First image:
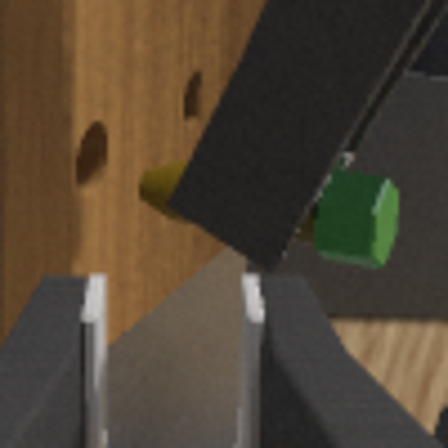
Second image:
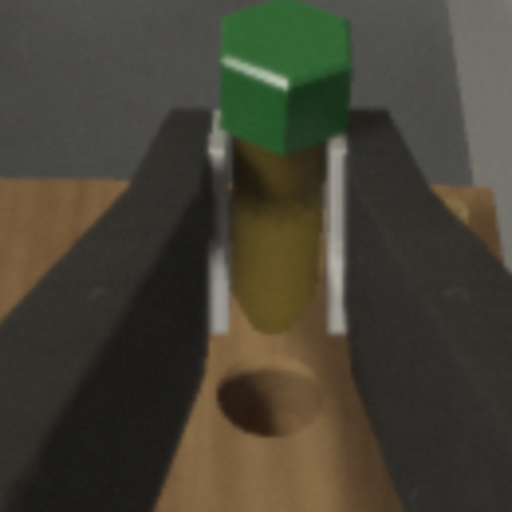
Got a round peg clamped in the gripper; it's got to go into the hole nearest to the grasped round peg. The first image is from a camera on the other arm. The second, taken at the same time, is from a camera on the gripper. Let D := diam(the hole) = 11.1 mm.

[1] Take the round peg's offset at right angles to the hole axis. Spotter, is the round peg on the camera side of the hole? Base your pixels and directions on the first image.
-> No
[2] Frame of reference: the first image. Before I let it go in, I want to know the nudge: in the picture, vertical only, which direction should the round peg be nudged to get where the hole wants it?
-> Up
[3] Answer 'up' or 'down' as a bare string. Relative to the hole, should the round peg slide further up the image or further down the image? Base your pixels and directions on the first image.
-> up
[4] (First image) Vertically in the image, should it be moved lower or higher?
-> Higher
